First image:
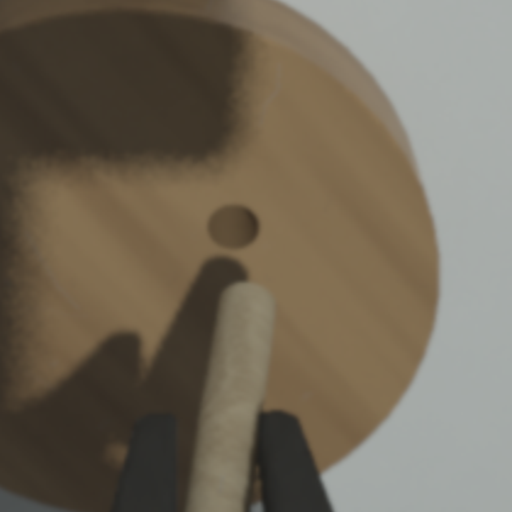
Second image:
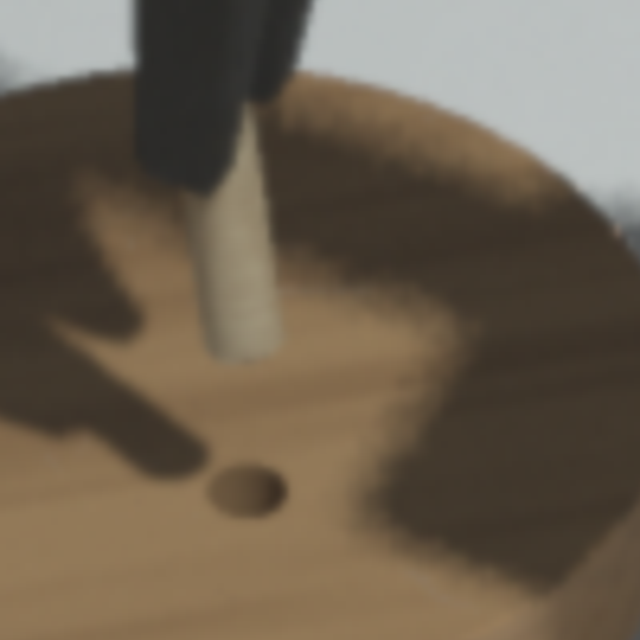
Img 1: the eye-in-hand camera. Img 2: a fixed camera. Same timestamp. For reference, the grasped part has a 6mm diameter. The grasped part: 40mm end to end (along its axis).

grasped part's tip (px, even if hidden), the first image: (248,299)
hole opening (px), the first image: (233,227)
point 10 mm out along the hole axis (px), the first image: (233,273)
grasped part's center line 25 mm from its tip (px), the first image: (219,494)
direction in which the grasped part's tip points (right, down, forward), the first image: [0.13, -0.61, 0.78]
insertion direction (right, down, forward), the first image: [0.02, -0.45, 0.89]
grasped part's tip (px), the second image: (244,349)
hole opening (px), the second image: (247,491)
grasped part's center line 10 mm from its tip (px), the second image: (227,233)
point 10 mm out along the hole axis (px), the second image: (247,393)
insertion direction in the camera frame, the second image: [0.05, 0.73, 0.68]
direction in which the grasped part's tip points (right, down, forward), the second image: [0.16, 0.83, 0.53]
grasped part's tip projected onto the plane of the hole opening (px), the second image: (245,507)
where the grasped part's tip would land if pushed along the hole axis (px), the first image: (247,222)

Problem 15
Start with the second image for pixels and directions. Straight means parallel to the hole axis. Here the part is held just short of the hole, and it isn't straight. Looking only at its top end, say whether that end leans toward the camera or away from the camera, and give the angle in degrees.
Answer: Away from the camera, 10°

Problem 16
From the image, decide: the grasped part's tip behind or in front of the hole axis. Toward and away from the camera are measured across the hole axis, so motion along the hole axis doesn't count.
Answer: in front

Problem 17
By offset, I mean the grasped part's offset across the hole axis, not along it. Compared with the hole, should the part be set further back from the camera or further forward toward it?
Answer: Further back

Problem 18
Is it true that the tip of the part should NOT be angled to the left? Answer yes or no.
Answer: no

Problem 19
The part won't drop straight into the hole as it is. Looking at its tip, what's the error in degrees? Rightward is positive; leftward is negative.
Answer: +7°

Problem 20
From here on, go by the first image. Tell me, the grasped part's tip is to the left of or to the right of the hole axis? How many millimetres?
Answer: right, 1.7 mm

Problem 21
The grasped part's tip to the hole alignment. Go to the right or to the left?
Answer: left
